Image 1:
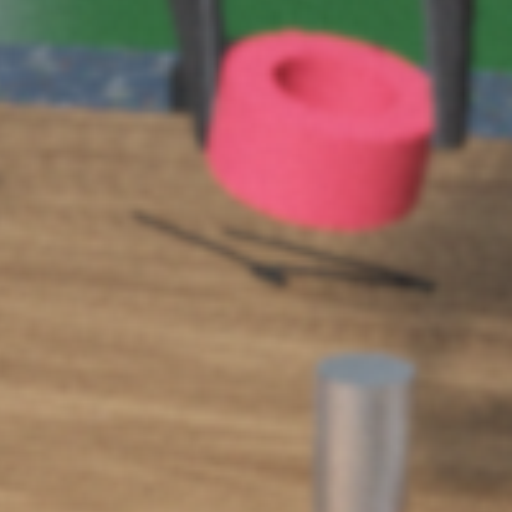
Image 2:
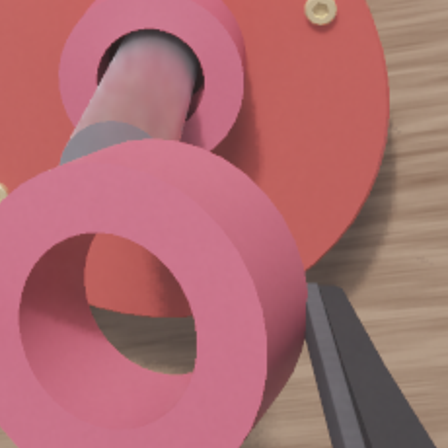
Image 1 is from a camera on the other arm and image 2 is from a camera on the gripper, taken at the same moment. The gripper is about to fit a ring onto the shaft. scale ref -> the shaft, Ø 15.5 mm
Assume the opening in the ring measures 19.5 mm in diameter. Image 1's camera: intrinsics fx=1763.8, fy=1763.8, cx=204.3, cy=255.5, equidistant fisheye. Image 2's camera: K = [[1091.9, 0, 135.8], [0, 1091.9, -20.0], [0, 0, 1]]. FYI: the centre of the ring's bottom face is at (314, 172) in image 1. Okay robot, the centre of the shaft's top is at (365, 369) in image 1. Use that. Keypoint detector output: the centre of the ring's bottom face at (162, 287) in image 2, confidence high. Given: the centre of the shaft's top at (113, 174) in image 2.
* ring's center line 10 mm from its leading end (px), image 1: (327, 115)
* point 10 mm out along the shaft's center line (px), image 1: (367, 307)
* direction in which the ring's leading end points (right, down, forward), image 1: [-0.17, 0.83, 0.53]
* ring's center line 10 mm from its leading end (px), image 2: (126, 314)
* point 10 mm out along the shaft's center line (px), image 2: (102, 202)
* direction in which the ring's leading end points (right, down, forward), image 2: [0.40, -0.02, 0.92]
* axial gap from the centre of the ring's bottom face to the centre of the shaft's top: 30.0 mm
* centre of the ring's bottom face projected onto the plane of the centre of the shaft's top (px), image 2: (185, 184)
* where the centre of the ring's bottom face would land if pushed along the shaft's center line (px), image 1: (310, 356)
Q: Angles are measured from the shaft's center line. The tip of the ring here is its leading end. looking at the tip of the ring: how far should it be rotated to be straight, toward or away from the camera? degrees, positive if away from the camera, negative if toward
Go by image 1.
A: -16°
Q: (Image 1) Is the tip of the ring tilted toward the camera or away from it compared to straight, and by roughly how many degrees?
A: Away from the camera, 16°
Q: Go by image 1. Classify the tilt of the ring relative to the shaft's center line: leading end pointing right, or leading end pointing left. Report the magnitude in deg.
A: 11° left
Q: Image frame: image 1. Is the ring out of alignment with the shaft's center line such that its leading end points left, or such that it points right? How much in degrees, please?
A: 11° left
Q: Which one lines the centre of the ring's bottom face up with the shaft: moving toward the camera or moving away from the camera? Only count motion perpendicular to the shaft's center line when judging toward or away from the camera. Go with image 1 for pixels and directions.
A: toward
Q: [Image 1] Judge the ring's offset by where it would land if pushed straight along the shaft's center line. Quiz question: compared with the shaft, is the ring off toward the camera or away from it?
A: Away from it
